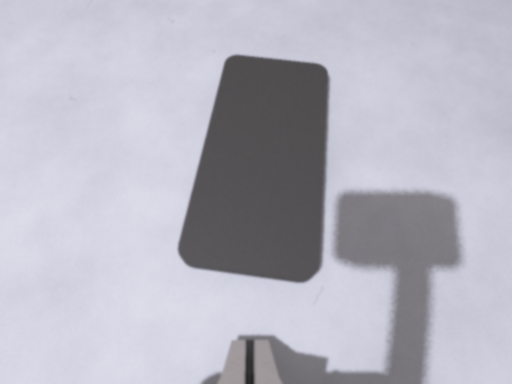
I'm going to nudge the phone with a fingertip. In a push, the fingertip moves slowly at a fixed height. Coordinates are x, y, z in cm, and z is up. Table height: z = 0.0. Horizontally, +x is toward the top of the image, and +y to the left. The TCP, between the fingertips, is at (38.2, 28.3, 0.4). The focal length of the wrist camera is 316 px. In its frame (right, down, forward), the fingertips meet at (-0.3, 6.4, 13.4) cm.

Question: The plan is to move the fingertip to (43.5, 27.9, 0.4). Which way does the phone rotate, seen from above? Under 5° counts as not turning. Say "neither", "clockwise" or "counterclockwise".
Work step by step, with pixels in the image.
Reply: The push goes from (249, 343) to (258, 227).
In the image, it goes mostly up.
The center of mass is at (263, 150).
The push's line passes through the center of mass.
Pushing up, through the center of mass, slides it with almost no turn.
Answer: neither

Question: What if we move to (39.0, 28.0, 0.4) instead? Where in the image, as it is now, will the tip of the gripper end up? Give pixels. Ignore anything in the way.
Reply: (257, 324)
